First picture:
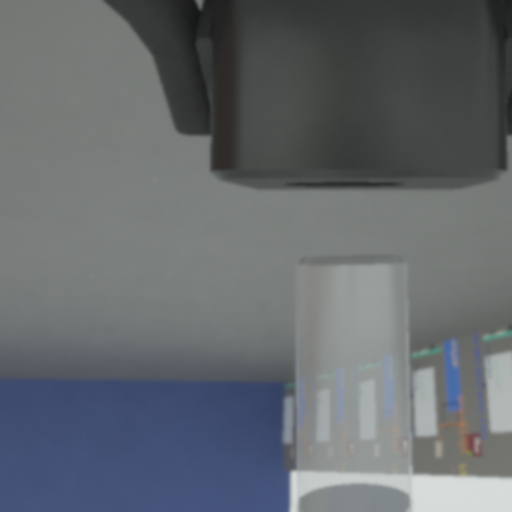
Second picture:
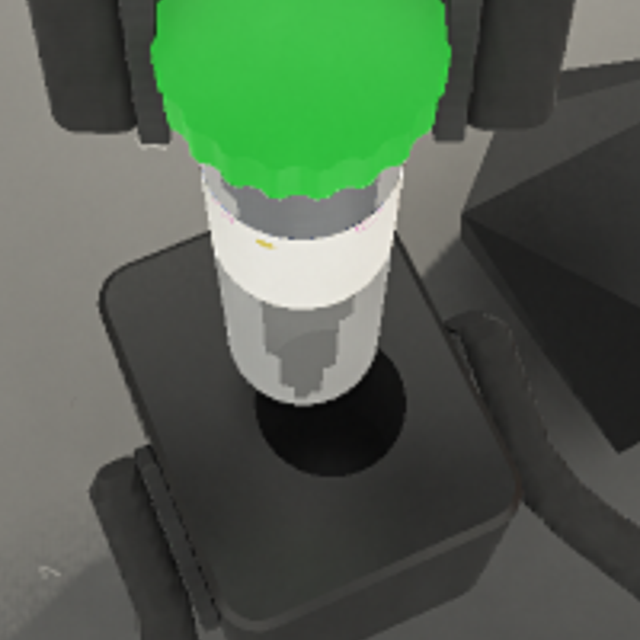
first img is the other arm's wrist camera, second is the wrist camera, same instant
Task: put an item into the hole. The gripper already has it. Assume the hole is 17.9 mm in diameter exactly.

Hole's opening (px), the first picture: (344, 184)
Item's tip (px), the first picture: (351, 256)
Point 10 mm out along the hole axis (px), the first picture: (344, 253)
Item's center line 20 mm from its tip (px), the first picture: (353, 392)
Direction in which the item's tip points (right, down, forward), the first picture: [-0.02, -0.99, 0.15]
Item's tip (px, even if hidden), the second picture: (303, 333)
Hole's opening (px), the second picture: (330, 401)
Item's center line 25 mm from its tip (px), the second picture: (302, 258)
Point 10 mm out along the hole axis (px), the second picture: (331, 376)
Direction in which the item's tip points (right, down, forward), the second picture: [0.03, 0.42, 0.91]
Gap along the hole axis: 10.8 mm
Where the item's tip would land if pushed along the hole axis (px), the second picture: (303, 362)
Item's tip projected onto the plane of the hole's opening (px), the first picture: (351, 185)
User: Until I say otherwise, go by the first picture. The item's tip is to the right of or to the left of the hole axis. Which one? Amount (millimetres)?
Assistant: 1.1 mm right
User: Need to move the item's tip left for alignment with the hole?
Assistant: Yes
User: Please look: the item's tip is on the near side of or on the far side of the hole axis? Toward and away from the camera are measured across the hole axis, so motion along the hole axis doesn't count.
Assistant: Far side
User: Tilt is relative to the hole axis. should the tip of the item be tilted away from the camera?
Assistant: no
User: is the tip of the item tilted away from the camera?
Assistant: yes
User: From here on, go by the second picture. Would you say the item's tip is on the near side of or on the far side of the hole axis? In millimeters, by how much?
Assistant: 4.7 mm to the far side
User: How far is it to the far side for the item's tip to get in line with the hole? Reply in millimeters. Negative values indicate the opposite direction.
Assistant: -4.7
